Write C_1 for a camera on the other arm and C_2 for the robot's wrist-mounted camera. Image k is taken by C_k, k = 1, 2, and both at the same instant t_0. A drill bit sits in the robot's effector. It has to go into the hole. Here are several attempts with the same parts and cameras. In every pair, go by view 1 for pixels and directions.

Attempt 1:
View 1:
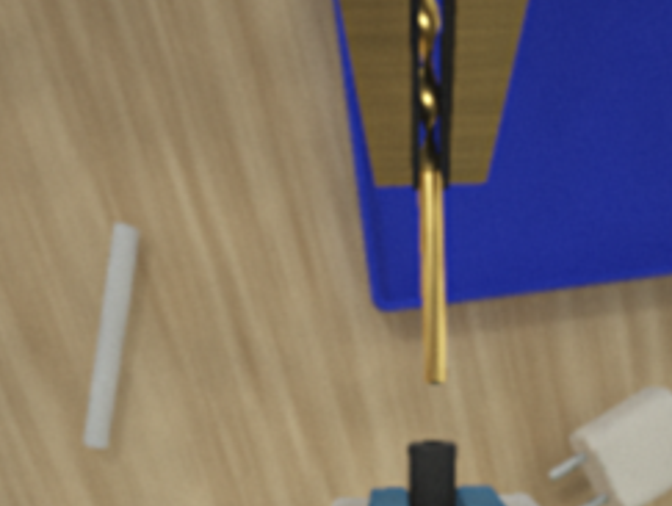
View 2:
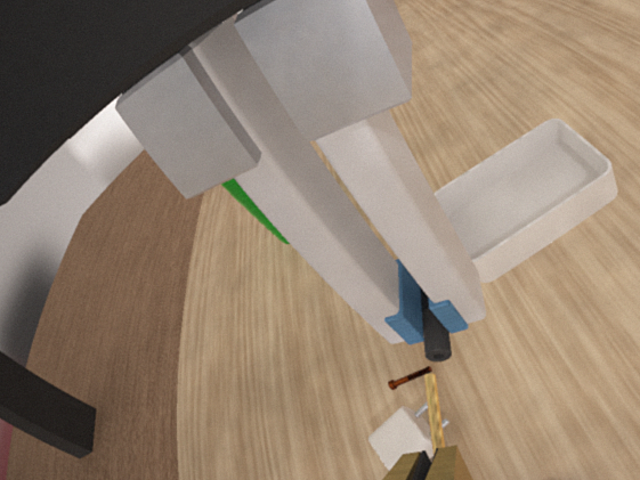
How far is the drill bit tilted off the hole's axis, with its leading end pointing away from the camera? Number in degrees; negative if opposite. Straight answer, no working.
+2

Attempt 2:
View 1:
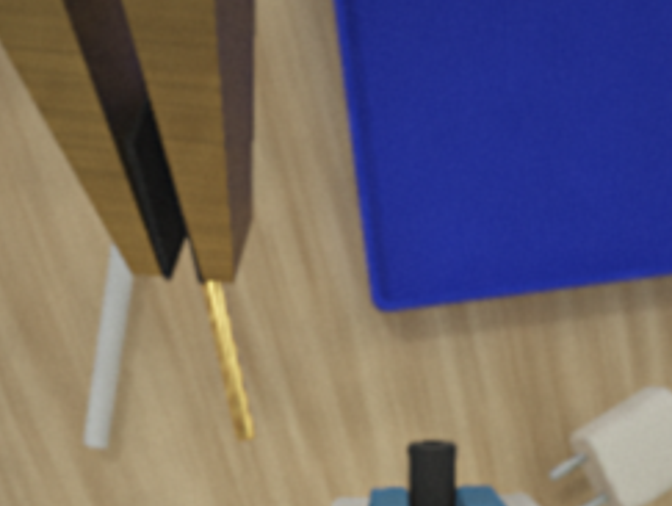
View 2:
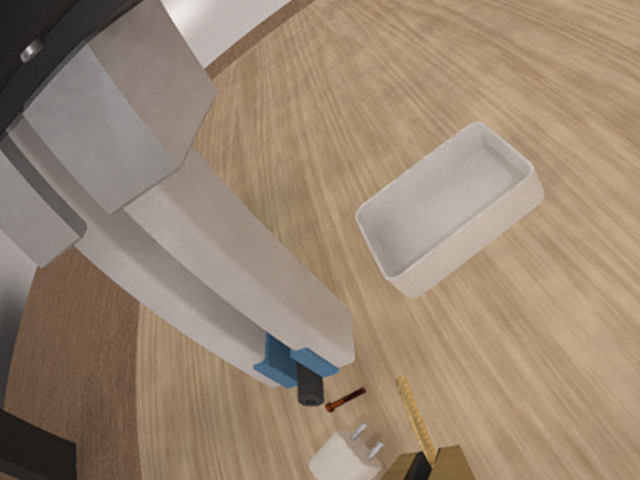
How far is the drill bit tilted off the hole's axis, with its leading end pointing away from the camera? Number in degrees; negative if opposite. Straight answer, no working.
-4

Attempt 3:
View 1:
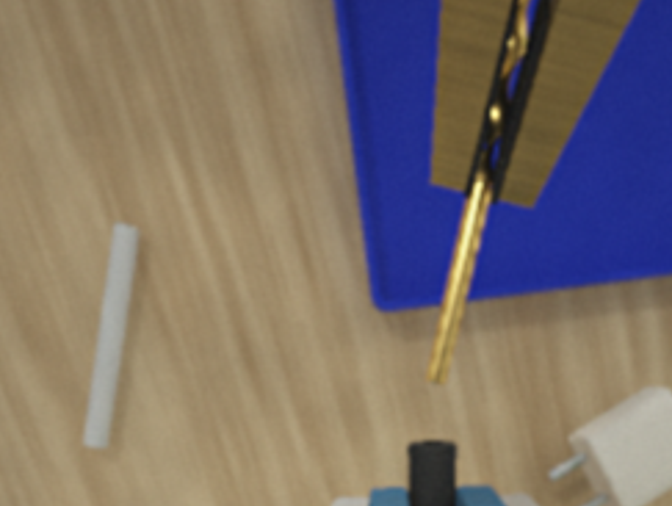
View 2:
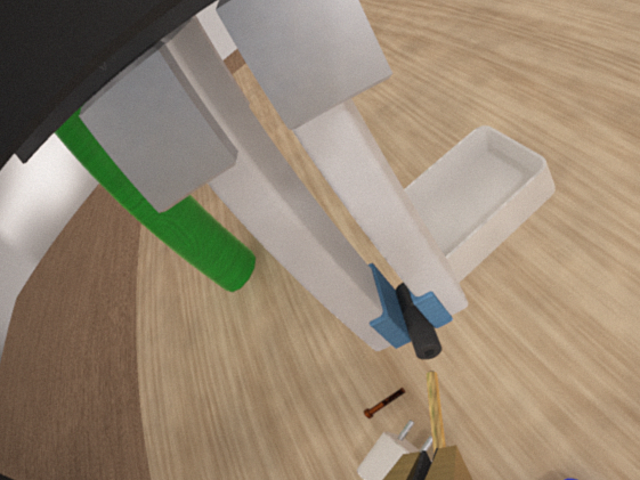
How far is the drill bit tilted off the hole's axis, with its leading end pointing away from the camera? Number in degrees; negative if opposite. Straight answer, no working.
0

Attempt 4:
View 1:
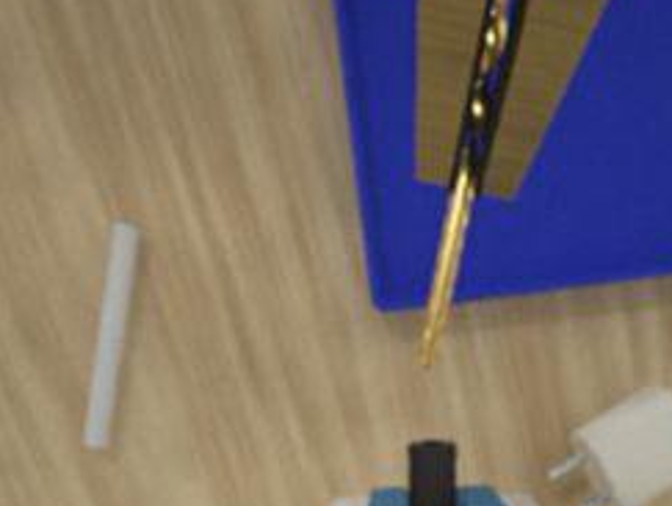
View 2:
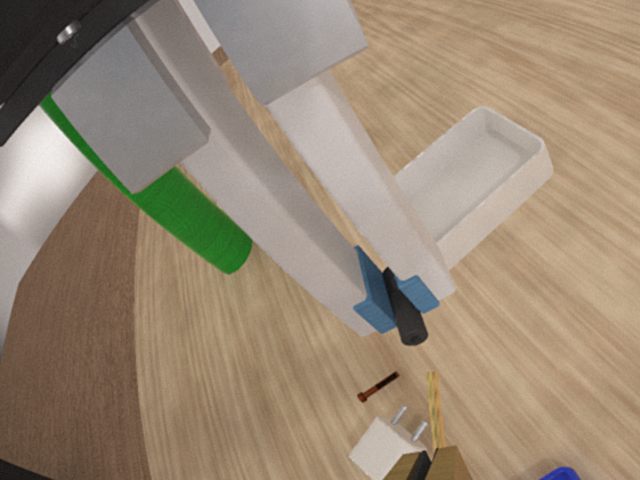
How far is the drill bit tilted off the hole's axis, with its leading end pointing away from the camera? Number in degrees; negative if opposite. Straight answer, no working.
+3

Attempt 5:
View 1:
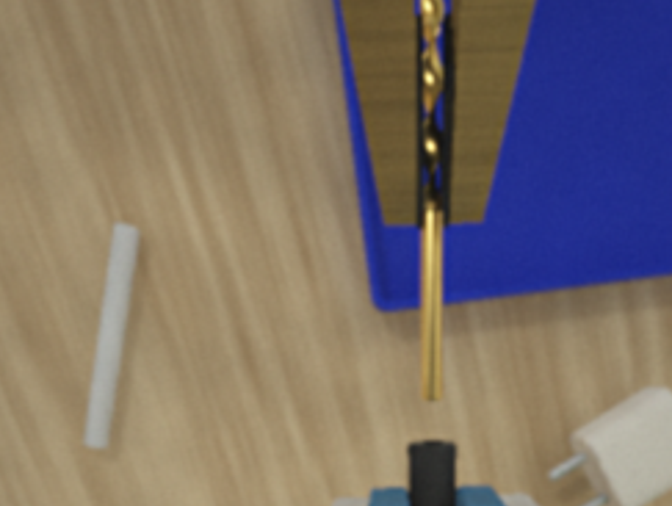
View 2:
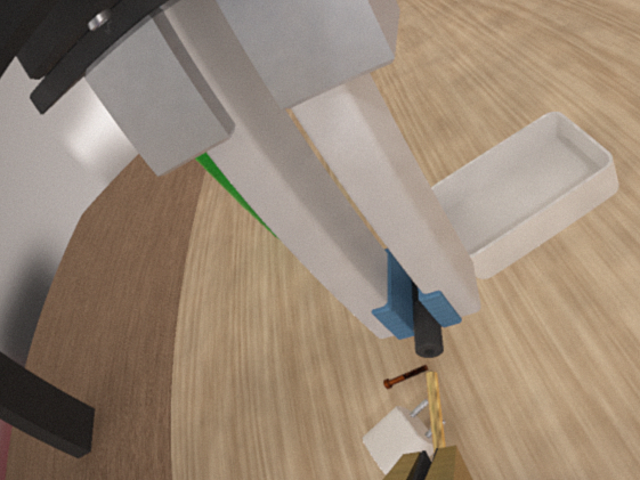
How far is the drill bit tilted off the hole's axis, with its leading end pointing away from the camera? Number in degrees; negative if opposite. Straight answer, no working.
0
